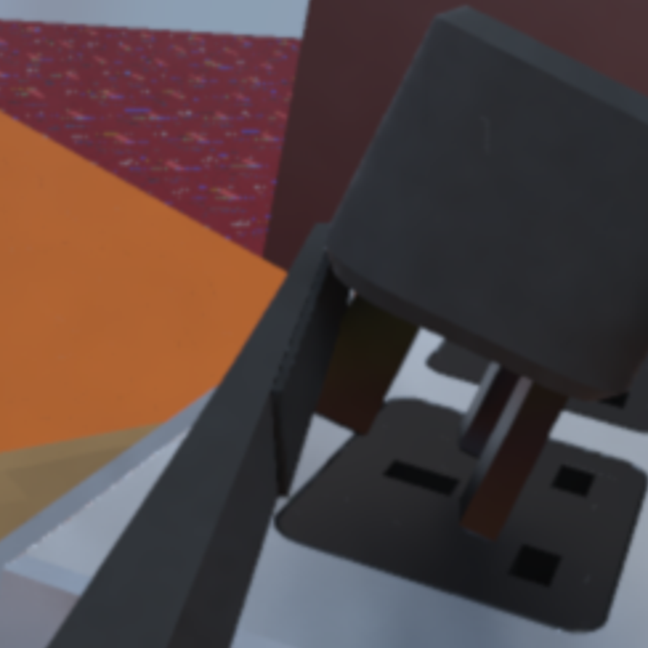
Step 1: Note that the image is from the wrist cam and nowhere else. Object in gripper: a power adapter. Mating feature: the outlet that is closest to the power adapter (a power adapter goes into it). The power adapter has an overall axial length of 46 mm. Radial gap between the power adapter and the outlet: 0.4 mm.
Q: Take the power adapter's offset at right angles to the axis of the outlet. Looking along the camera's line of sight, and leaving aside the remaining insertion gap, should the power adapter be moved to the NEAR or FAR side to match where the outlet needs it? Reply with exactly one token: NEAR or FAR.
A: FAR

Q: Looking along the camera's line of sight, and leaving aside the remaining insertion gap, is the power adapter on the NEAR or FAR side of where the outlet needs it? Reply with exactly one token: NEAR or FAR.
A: NEAR

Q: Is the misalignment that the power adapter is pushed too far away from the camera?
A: No

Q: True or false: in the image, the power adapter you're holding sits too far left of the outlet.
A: True

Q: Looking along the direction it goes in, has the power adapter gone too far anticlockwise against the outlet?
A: Yes

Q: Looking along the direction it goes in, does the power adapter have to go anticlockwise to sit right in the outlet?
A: No

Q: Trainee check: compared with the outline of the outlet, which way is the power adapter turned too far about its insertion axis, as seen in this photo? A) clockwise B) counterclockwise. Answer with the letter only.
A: B

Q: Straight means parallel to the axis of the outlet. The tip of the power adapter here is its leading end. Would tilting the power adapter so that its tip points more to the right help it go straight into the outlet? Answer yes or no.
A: yes

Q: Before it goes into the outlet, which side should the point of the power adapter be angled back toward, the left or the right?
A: It should be angled back toward the right.

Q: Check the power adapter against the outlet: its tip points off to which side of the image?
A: Left

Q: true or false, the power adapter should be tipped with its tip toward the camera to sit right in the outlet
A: false

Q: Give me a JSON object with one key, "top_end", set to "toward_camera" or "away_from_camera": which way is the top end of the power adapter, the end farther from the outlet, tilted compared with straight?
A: {"top_end": "away_from_camera"}
